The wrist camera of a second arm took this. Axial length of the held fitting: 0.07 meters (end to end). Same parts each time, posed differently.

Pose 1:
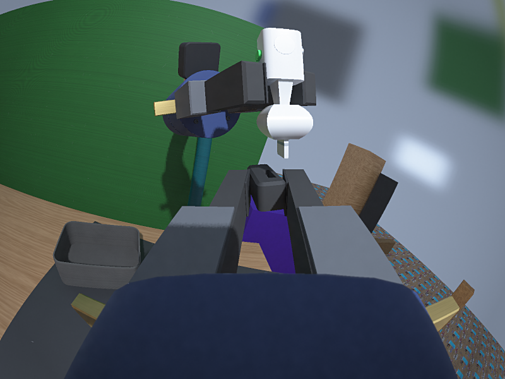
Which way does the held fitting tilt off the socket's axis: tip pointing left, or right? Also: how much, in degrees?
0 deg

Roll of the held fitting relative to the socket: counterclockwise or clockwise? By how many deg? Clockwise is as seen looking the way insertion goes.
clockwise, 1 deg

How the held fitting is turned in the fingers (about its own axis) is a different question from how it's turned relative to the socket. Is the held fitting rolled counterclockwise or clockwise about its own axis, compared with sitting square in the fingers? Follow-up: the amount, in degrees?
clockwise, 25 deg
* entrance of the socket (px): [268, 173]
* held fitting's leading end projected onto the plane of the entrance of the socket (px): [282, 173]

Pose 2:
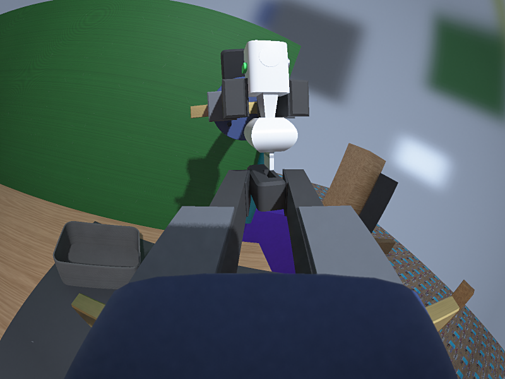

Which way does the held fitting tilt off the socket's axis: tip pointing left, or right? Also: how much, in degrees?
0 deg

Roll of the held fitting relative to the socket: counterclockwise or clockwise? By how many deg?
0 deg

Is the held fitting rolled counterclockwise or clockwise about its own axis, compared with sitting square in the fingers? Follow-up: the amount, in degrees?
0 deg
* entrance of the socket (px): [268, 173]
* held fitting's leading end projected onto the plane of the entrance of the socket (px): [268, 173]

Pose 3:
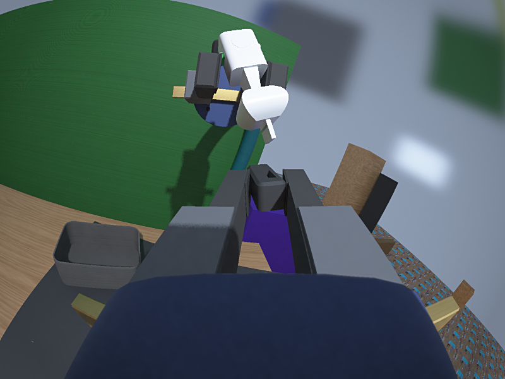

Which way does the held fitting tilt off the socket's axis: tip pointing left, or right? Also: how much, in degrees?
right, 16 deg

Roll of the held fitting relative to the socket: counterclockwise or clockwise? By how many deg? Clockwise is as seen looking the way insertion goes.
counterclockwise, 4 deg

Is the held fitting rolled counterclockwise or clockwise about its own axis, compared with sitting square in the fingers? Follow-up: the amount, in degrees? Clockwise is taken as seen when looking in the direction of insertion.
clockwise, 5 deg
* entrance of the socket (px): [268, 173]
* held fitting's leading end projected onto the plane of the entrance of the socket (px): [271, 175]

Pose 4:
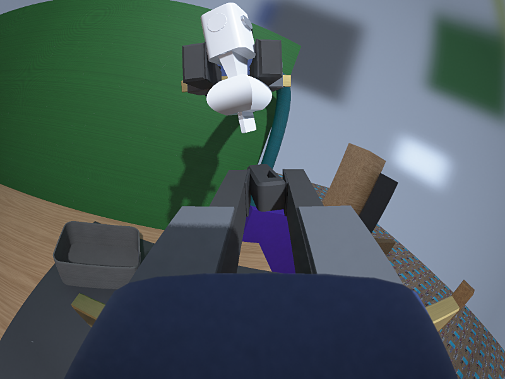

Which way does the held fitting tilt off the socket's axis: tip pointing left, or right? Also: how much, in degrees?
right, 9 deg

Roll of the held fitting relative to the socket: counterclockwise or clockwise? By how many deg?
clockwise, 31 deg

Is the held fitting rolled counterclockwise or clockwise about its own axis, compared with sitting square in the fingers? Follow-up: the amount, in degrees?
clockwise, 25 deg
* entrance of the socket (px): [268, 173]
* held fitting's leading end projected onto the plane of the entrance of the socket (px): [251, 177]

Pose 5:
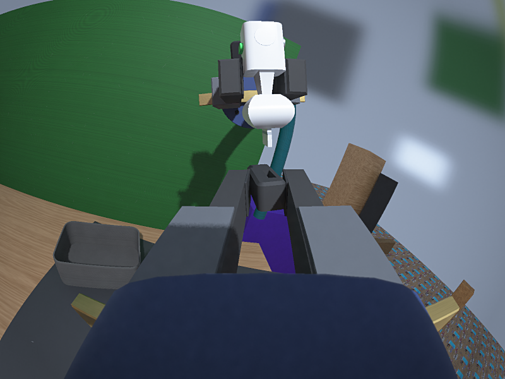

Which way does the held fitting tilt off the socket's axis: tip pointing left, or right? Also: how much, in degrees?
right, 1 deg

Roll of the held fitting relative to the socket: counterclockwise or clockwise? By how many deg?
clockwise, 1 deg

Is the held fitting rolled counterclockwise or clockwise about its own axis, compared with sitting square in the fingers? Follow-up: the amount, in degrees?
counterclockwise, 5 deg
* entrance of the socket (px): [268, 173]
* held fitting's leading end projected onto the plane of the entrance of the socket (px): [267, 172]

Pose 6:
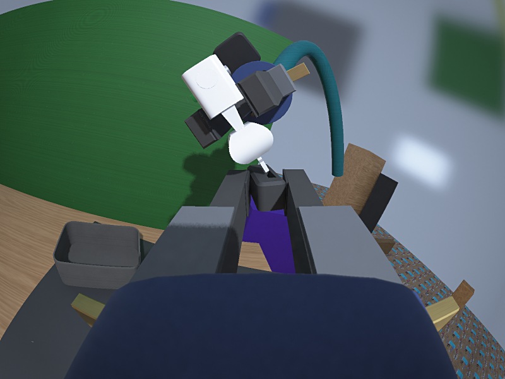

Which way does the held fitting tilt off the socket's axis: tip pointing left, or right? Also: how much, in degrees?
right, 29 deg

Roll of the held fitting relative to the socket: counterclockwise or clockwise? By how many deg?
clockwise, 2 deg

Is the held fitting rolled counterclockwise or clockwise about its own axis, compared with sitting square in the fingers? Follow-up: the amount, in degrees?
counterclockwise, 22 deg
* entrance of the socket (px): [268, 173]
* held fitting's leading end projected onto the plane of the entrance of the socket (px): [265, 172]

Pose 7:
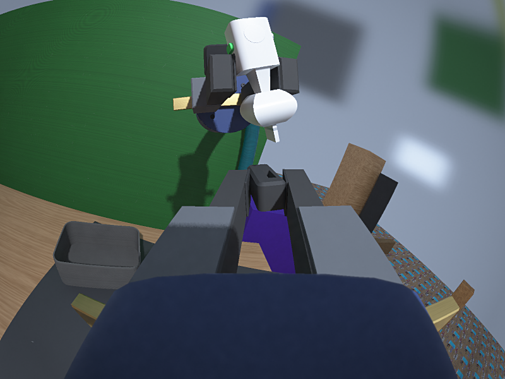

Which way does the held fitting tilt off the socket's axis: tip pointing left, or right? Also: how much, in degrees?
right, 10 deg

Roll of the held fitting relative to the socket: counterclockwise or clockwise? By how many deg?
counterclockwise, 6 deg

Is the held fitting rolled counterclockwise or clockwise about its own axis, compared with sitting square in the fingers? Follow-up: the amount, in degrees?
0 deg
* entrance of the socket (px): [268, 173]
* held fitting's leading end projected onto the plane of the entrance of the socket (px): [273, 171]

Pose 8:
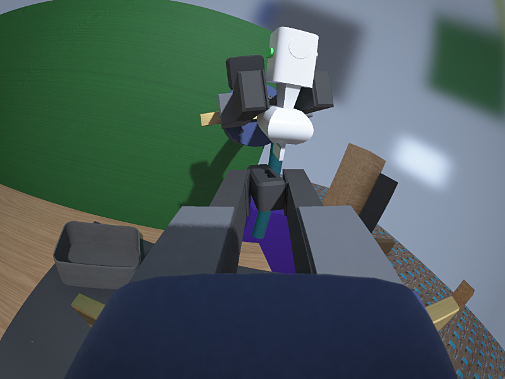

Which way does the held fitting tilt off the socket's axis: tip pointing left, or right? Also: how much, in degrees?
left, 9 deg

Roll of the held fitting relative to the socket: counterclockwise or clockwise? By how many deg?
0 deg

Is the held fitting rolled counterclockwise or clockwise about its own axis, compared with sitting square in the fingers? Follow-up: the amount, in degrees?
clockwise, 1 deg
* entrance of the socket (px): [268, 173]
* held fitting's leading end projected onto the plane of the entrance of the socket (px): [277, 172]
